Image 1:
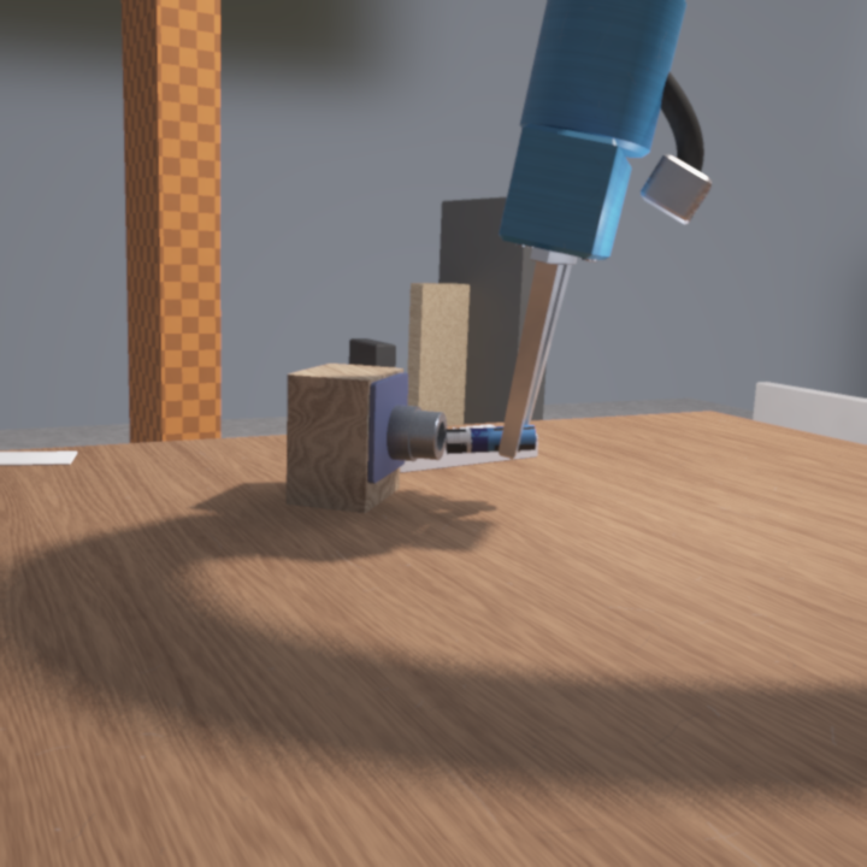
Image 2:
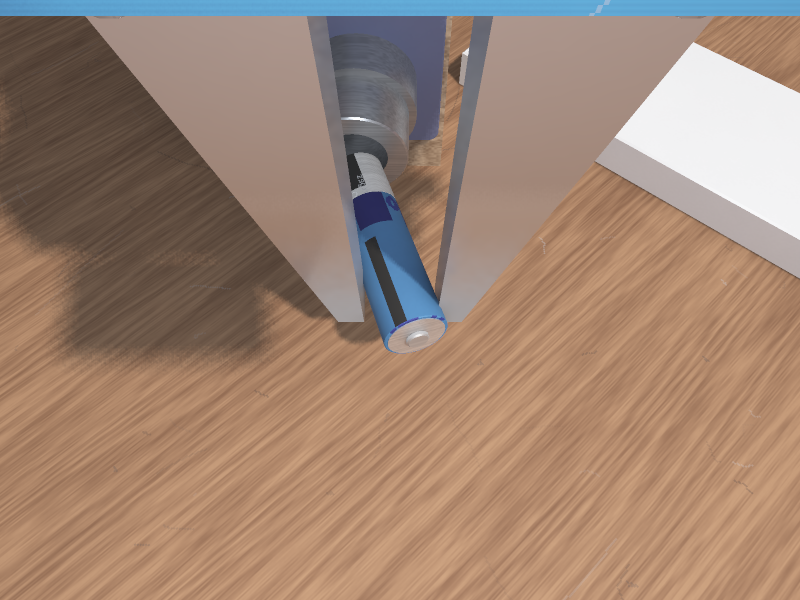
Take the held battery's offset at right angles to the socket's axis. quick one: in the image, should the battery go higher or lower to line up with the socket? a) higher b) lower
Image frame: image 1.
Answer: a
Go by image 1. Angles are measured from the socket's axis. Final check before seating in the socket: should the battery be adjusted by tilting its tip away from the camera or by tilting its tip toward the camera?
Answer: It should be adjusted by tilting its tip 17° away from the camera.
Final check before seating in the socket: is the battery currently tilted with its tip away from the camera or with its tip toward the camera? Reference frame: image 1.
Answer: It is tilted with its tip 17° toward the camera.
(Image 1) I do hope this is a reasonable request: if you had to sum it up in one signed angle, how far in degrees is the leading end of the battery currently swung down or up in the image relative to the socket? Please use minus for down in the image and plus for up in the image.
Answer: -8°
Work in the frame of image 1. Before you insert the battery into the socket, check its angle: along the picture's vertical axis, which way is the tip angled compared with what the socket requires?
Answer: Down
